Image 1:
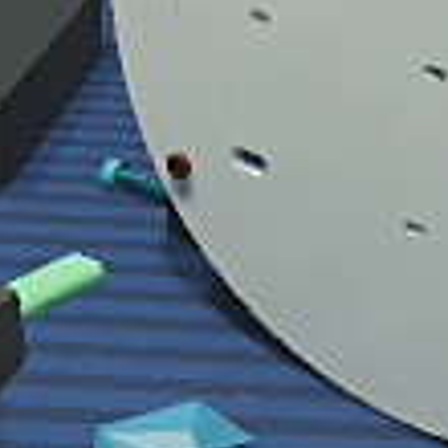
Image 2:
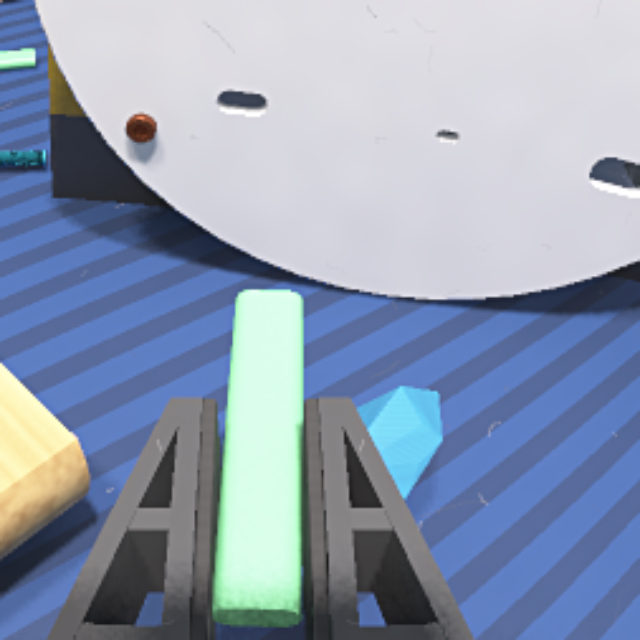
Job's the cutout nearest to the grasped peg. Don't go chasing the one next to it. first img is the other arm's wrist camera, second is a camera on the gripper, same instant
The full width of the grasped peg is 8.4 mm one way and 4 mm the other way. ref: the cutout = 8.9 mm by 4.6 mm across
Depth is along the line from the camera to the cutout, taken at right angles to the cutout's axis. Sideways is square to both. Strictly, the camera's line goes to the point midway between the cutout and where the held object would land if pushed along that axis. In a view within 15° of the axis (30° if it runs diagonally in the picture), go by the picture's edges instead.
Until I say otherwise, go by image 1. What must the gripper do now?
Roll the grasped peg 8° clockwise, as seen from its back end. Shift the grasped peg 3 mm toward the top of the picture and 4 mm to the far side. Then push it straight in.
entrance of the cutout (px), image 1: (248, 161)
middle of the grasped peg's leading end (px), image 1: (86, 268)
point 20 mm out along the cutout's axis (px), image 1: (182, 196)
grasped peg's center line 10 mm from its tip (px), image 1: (41, 290)
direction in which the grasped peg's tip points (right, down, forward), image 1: [0.67, -0.24, 0.70]
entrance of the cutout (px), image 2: (242, 103)
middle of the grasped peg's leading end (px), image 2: (269, 302)
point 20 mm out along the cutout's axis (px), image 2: (238, 164)
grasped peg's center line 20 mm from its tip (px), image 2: (264, 428)
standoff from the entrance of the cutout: 50 mm
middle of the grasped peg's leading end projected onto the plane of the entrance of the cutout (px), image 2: (269, 107)
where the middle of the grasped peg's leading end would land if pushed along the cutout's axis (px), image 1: (268, 169)
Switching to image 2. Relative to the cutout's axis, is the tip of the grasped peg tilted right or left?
right
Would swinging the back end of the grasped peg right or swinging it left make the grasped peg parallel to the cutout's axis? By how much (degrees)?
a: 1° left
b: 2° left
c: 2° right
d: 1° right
c
